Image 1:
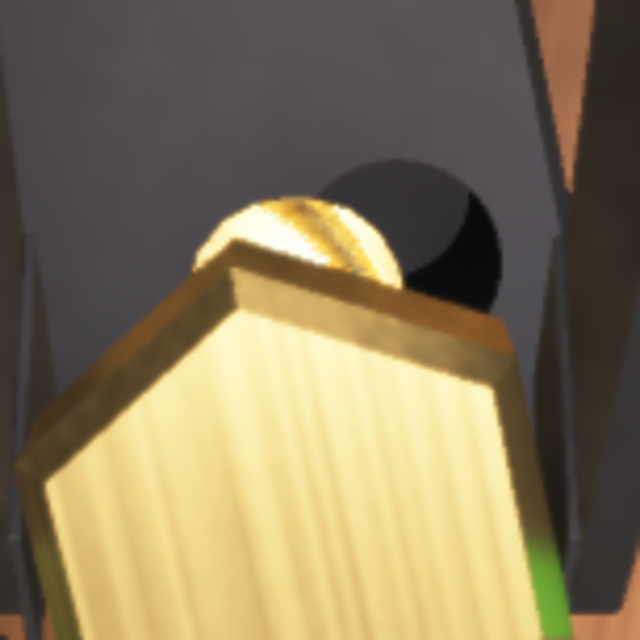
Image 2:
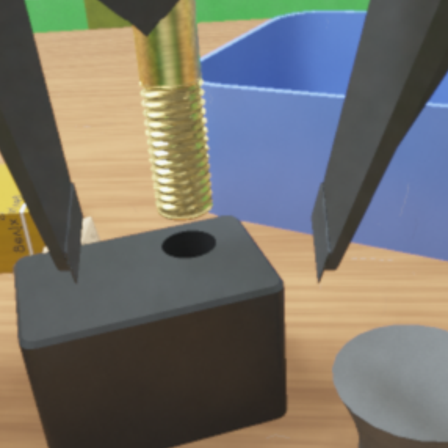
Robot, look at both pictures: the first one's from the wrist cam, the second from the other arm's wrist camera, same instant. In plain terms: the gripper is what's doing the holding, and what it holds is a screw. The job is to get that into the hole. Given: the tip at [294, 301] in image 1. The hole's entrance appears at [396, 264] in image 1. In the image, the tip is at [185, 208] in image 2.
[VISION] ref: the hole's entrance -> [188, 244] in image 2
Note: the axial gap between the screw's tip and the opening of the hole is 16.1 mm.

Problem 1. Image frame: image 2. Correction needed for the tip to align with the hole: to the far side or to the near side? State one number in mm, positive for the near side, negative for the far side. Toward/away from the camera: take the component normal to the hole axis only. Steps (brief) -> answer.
Tip at [185, 208], hole at [188, 244]
Gap along the axis ≈ 16.1 mm
Pushed straight in, it lands at [190, 257]
Its miss has a component of 13.9 px to the near side
Scale that way ≈ 1.75 px/mm
Offset = 13.9 / 1.75 = 7.9 mm
Answer: -7.9

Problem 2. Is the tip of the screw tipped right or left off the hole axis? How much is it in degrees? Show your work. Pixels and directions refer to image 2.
Tip at [185, 208]
30 mm back along its center line: [173, 102]
If it were straight, that would be at [173, 102]
The difference has a component of 0.4 px left
At about 3.96 px/mm, that's 0.4 / 3.96 = 0.1 mm
Its back end leans asin(0.1 / 30) = 0° that way
Answer: 0°

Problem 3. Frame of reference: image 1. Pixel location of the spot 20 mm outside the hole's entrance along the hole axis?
[406, 310]

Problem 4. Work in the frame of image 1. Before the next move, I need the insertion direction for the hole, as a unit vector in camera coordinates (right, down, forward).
[0.00, -0.25, 0.97]

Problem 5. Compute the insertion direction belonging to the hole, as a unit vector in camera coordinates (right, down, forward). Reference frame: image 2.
[0.09, 0.86, 0.51]

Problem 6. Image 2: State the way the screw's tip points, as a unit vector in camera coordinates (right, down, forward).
[0.09, 0.86, 0.51]

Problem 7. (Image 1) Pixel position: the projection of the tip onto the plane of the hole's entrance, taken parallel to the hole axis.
[294, 265]
